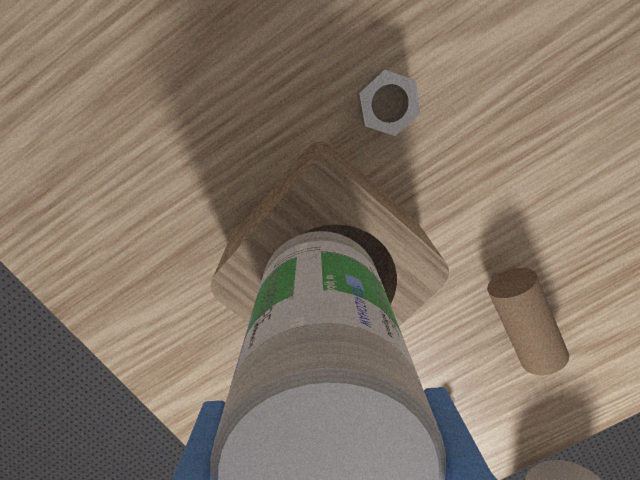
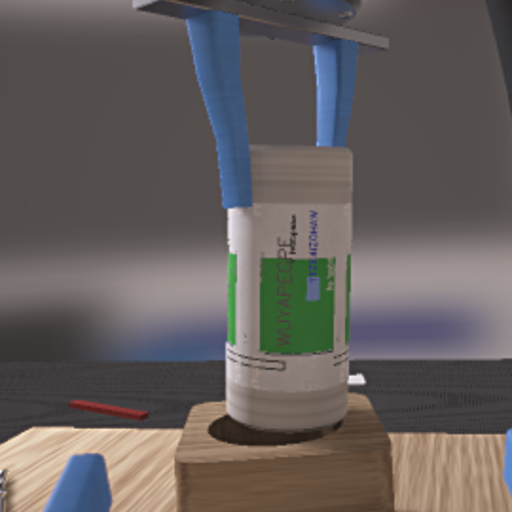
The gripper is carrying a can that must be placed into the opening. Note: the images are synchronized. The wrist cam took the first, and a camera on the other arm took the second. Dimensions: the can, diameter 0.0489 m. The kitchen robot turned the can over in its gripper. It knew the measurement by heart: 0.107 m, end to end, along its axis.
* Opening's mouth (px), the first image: [334, 283]
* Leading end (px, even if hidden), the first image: [320, 285]
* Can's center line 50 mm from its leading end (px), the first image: [322, 343]
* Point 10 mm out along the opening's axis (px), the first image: [336, 294]
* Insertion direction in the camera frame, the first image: [-0.03, -0.35, 0.93]
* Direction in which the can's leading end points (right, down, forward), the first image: [-0.02, -0.27, 0.96]
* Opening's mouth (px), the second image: [275, 423]
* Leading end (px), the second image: [287, 412]
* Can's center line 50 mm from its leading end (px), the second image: [289, 289]
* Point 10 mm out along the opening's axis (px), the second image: [273, 398]
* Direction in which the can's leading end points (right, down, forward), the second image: [-0.02, 1.00, 0.05]
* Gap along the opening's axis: 3.1 mm
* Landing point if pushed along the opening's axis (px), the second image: [287, 420]
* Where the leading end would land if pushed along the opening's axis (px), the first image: [320, 282]
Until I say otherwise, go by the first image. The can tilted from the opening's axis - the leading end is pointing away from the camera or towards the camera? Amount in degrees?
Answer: Away, 5°
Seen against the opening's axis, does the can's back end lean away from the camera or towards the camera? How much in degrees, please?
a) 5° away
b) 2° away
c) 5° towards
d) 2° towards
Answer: c
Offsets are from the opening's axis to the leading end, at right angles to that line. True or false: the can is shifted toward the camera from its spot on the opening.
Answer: True
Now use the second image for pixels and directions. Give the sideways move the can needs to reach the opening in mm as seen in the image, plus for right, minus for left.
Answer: -5.0 mm
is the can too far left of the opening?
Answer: no
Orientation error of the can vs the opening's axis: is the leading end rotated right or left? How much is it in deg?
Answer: Left, 4°
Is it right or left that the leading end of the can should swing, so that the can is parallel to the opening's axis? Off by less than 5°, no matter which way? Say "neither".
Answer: neither
